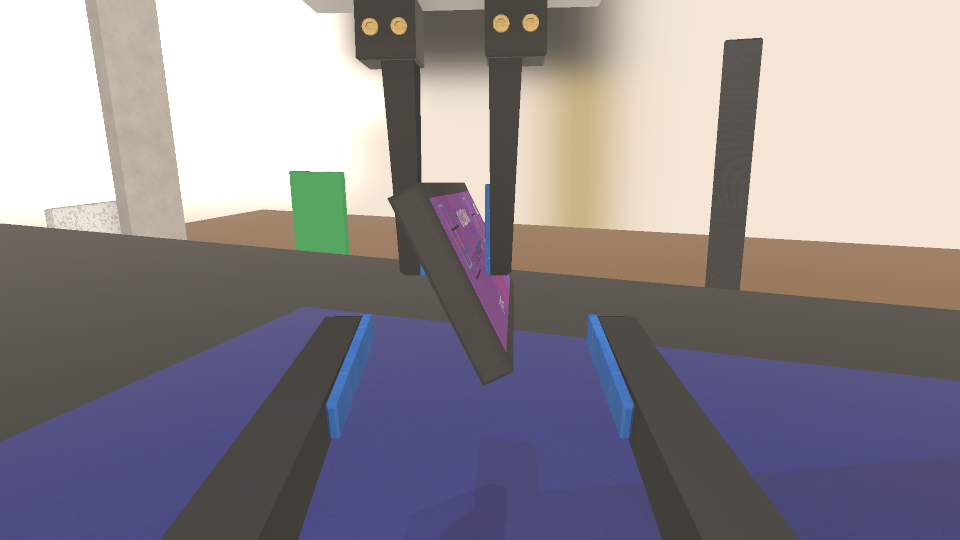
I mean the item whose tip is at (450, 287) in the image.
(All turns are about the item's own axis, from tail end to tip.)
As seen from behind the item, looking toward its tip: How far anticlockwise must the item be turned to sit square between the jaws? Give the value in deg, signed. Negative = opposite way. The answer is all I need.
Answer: 26
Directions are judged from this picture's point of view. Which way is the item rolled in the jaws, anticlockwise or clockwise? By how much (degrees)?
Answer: Anticlockwise, 26°
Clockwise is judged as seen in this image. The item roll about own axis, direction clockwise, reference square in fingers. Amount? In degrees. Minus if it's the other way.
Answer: -26
